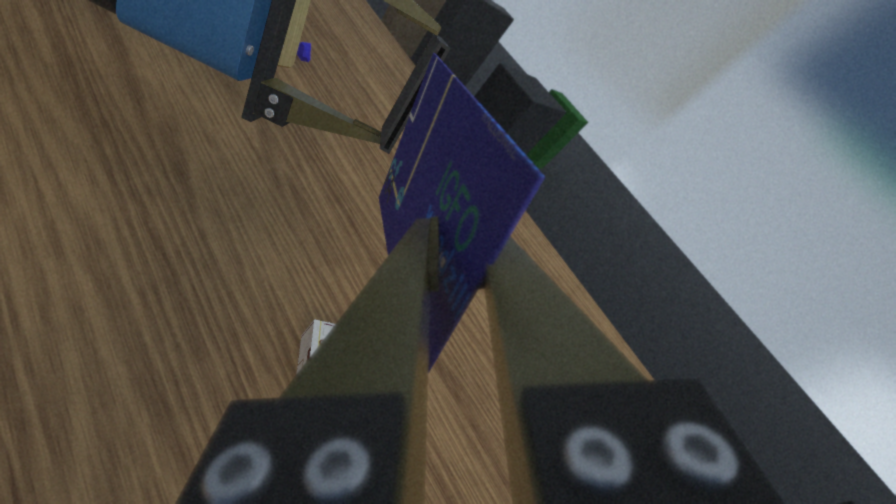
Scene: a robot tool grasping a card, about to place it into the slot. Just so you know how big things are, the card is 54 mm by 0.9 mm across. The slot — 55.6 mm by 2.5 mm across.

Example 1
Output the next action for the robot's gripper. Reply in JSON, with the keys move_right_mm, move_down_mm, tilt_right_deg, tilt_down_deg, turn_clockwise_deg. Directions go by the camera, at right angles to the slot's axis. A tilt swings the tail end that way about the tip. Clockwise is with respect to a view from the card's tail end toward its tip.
{"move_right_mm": 4.6, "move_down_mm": 5.4, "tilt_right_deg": -6, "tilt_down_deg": -4, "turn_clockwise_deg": 9}
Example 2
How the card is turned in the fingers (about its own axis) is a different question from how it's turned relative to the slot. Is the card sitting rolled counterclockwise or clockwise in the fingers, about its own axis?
clockwise
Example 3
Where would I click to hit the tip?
[404, 131]
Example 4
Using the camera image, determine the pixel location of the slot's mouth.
[412, 101]
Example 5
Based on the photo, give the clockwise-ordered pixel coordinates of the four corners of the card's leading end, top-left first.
[431, 57], [434, 58], [381, 194], [379, 194]
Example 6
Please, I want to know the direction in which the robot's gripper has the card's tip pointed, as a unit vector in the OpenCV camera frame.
[-0.22, -0.58, 0.78]
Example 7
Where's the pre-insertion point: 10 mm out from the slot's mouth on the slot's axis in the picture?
[413, 106]
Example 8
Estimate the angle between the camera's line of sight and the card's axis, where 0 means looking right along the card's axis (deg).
22
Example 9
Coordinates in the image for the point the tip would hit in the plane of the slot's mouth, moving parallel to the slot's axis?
[402, 90]
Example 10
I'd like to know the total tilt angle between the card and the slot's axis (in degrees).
7
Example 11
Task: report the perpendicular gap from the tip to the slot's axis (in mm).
7.1
